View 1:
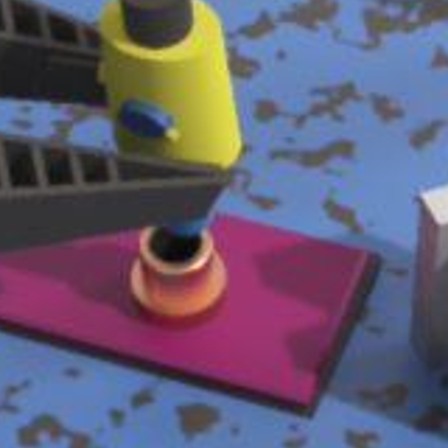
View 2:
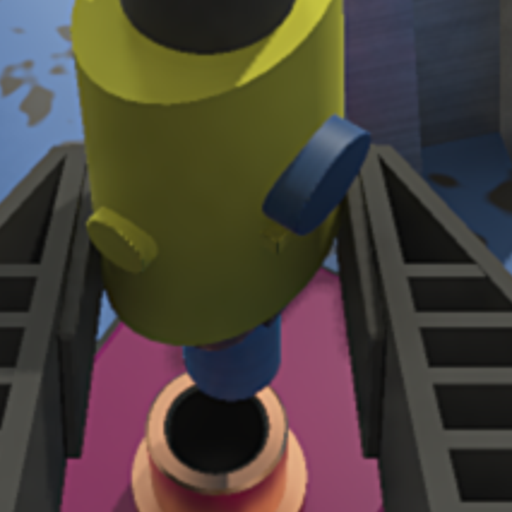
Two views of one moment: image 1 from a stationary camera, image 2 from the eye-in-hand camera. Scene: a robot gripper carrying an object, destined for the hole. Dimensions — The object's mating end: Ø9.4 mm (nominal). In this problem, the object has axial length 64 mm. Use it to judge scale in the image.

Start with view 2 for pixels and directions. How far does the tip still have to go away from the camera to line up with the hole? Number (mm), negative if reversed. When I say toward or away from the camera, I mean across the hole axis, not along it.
-2.6
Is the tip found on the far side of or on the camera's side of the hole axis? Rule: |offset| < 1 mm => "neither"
far side
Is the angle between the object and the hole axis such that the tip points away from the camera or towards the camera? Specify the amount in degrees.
away, 2°
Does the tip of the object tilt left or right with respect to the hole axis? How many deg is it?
right, 1°
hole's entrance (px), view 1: (174, 242)
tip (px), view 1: (187, 217)
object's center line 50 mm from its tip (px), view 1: (161, 37)
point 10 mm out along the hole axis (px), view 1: (171, 209)
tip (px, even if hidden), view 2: (232, 357)
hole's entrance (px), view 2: (216, 426)
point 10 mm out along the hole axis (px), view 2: (214, 377)
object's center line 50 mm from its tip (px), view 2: (210, 18)
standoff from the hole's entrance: 9.0 mm
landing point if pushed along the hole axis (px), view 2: (234, 402)
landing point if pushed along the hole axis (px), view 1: (190, 246)
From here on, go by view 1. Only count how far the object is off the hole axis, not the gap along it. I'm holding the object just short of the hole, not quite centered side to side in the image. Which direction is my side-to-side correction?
Leftward.
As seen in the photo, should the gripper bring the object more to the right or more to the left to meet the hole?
It should bring it more to the left.
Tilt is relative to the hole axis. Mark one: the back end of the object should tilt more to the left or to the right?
right
